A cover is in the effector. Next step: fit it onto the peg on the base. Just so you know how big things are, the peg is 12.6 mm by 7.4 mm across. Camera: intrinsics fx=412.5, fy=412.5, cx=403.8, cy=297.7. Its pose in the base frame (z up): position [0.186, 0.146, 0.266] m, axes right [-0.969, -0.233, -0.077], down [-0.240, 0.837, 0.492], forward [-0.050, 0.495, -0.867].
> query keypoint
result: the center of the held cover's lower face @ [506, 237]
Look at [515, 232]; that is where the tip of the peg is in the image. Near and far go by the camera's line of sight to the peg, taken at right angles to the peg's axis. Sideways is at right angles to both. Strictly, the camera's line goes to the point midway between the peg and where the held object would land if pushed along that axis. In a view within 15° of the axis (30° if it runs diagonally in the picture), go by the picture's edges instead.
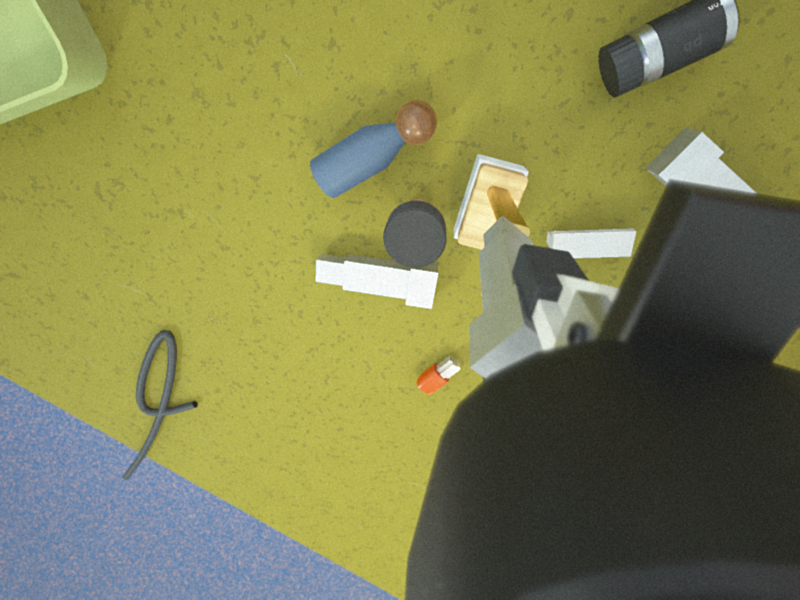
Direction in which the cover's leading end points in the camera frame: [0.12, -0.54, 0.83]
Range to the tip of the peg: 19.0 cm
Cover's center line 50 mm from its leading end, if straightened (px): [529, 296]
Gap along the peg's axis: 11.8 mm
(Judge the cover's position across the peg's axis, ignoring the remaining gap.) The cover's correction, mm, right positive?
3.9 mm
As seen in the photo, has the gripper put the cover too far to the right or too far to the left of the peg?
It has put it too far to the left.
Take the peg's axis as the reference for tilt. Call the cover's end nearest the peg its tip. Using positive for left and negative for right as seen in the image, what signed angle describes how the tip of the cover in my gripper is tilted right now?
-3.6°
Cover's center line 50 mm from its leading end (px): [521, 303]
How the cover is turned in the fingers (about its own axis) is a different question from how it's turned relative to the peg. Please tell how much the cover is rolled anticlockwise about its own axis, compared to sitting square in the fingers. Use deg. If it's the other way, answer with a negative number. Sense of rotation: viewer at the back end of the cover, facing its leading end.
-29.7
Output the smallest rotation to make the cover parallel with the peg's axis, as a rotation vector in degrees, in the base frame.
[4, -2, 0]
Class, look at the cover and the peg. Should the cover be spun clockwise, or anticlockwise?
anticlockwise
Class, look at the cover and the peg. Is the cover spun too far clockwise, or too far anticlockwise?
clockwise
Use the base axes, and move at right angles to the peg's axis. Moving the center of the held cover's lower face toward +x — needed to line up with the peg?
No
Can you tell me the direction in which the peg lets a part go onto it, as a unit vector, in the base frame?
[0.00, 0.00, -1.00]
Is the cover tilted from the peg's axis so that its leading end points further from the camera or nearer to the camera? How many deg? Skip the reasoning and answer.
Nearer, 1.8°
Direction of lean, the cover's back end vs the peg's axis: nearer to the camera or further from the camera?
Further
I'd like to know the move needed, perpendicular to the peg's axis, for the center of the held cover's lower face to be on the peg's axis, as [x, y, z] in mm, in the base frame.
[-5.8, 0.8, 0.0]
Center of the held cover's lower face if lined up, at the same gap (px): [519, 242]
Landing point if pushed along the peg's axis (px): [503, 227]
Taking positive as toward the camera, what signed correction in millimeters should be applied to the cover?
-4.4 mm
